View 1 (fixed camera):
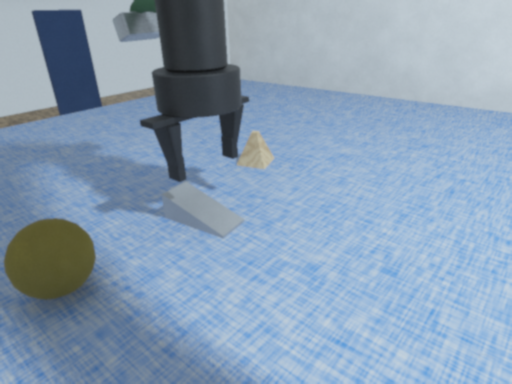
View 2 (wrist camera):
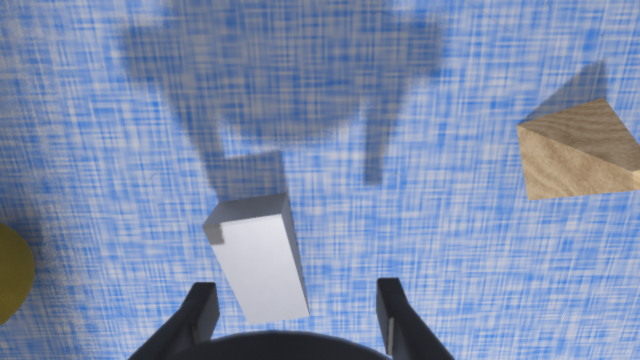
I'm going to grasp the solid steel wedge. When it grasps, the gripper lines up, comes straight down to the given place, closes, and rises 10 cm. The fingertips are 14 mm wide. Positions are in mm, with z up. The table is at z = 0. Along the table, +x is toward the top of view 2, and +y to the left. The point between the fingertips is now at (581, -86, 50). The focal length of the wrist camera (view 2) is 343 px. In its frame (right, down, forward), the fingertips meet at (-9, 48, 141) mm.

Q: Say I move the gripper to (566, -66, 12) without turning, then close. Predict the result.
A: It's held firmly, and lifts cleanly.

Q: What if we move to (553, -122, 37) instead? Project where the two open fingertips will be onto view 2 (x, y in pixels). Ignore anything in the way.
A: (307, 330) and (444, 326)
